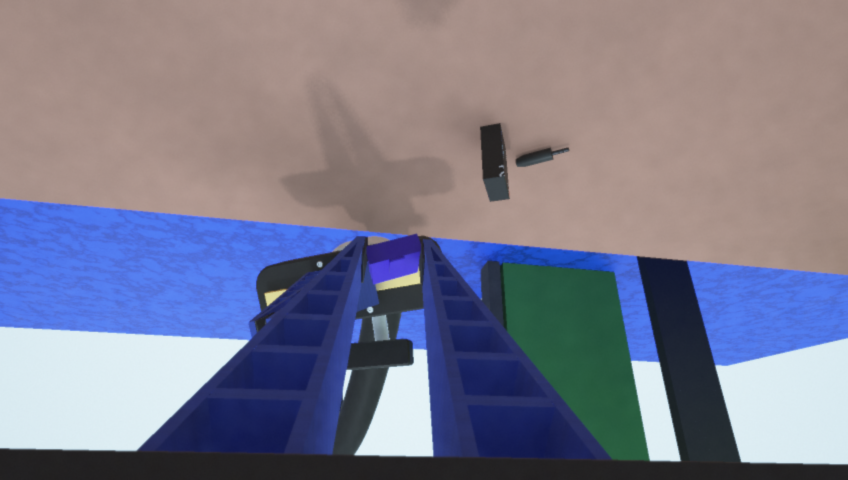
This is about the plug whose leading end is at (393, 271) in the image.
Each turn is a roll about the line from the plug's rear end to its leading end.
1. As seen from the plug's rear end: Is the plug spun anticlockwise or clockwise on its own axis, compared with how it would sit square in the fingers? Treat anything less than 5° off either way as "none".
anticlockwise

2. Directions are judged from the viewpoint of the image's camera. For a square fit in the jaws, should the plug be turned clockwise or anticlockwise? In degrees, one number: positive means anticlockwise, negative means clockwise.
-18.8

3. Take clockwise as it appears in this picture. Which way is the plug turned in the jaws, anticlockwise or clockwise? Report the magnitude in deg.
anticlockwise, 18.8°

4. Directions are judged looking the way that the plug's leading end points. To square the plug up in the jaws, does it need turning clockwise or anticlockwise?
clockwise

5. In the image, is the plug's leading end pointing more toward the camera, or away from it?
away
